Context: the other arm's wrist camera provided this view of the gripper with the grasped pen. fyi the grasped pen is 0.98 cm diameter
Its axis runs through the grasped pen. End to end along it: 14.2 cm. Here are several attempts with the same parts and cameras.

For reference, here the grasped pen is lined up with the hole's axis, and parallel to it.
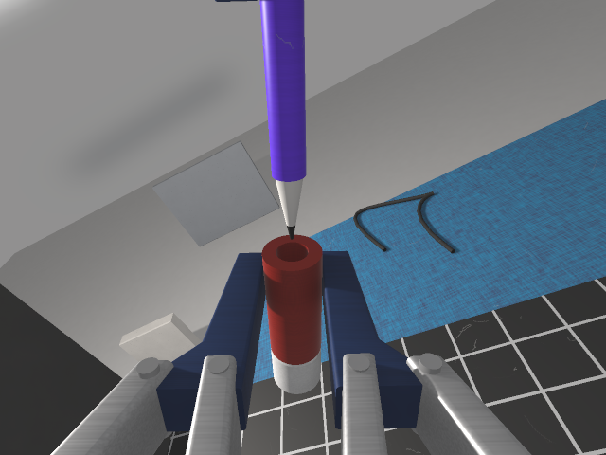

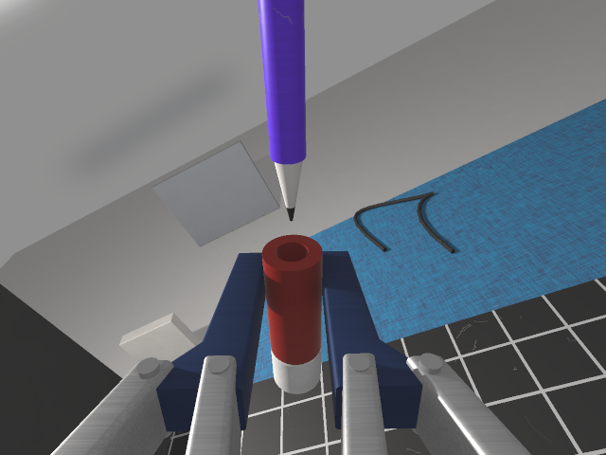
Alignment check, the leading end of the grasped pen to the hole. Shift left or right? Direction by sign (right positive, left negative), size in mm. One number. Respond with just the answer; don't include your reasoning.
-0.1
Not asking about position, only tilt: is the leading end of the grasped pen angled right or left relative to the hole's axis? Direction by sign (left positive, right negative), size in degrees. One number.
-0.3
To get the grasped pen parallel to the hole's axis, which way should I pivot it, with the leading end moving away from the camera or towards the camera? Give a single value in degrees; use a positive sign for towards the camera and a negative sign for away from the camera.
5.7
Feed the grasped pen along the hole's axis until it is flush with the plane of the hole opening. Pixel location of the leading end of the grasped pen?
(292, 248)
